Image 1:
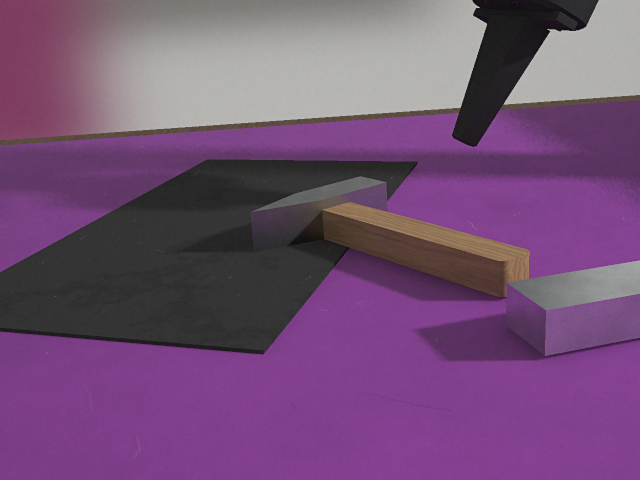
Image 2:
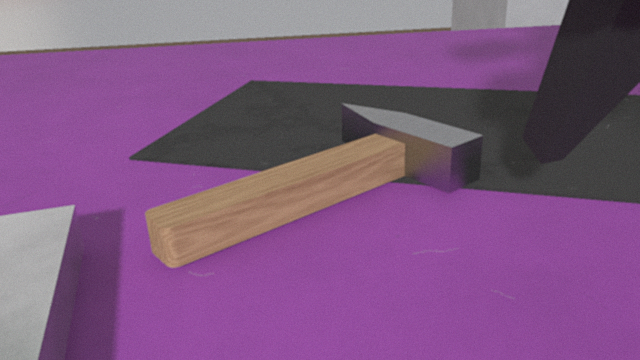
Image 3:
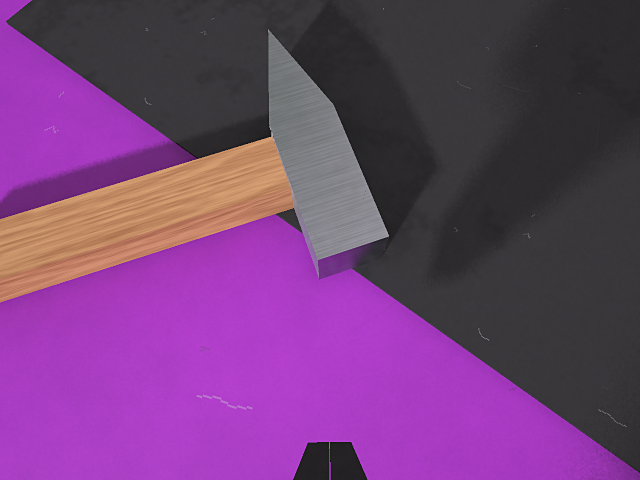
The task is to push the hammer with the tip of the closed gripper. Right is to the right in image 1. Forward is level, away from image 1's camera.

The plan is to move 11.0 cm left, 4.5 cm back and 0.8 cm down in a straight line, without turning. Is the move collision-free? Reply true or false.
true
